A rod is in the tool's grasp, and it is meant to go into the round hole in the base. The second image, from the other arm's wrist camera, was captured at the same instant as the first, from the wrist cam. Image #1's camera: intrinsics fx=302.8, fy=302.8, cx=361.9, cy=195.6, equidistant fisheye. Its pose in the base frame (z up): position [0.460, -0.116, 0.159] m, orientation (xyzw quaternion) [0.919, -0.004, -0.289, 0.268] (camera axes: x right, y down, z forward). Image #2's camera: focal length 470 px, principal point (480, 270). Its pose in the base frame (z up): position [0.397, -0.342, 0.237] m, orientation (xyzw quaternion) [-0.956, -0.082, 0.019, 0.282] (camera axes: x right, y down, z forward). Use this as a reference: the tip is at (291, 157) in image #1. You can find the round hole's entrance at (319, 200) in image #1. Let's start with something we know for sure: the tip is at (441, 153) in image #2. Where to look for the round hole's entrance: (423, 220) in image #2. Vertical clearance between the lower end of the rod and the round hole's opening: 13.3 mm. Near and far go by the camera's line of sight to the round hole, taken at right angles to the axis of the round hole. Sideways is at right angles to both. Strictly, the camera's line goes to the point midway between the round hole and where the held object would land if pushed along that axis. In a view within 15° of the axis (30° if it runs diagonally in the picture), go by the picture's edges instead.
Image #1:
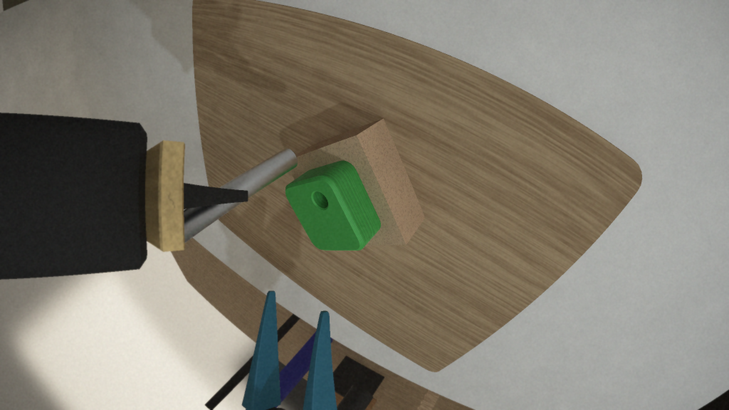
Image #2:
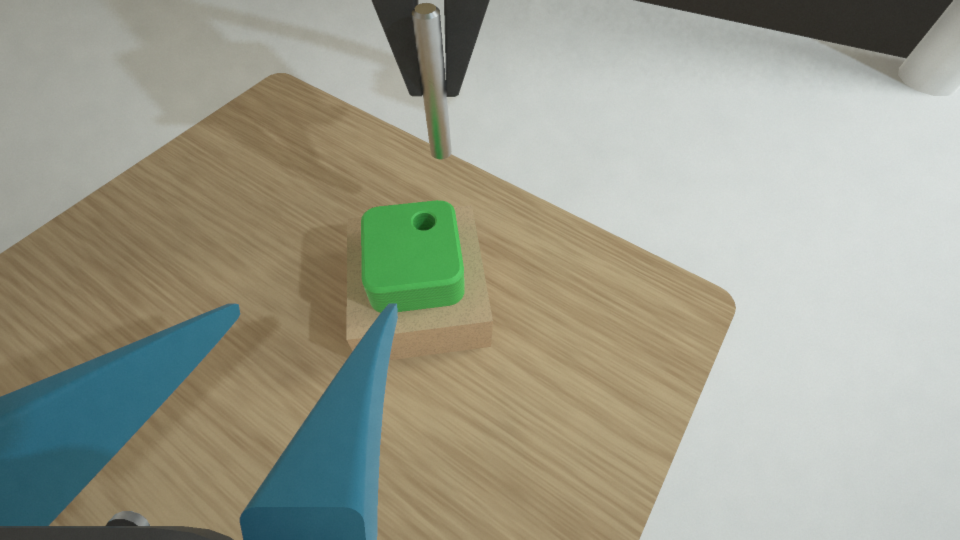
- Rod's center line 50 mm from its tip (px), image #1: (210, 208)
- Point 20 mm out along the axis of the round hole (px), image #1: (297, 219)
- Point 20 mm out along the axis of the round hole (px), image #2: (419, 193)
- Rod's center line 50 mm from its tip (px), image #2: (431, 65)
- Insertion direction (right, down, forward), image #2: [-0.01, 0.54, 0.84]
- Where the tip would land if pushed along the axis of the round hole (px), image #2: (442, 172)
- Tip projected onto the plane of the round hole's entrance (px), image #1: (308, 146)

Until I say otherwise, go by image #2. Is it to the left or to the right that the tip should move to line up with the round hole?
Left

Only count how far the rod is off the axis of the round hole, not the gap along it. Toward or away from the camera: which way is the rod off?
Away from the camera

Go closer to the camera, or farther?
Closer.

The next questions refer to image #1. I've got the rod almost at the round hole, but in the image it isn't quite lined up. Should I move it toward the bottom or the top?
bottom

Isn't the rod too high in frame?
Yes

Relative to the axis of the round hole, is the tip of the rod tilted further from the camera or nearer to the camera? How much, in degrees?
Nearer, 1 degree

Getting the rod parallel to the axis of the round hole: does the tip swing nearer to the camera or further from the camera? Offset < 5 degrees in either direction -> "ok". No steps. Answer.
ok
